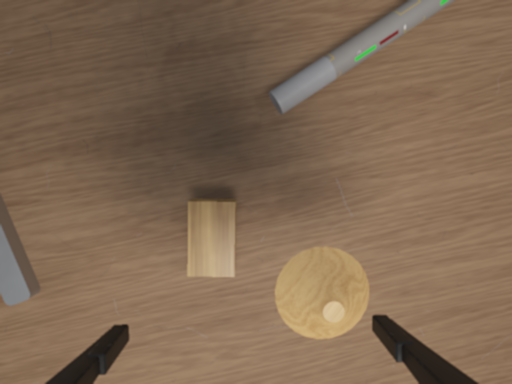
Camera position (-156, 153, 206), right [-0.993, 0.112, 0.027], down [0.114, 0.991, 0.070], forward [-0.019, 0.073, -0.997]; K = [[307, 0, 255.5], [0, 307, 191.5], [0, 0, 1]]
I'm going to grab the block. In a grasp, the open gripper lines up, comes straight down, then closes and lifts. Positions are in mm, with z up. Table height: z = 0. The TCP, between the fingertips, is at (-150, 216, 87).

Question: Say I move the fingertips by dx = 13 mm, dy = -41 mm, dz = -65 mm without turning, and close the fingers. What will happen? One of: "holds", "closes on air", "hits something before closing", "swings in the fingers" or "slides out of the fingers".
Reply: closes on air
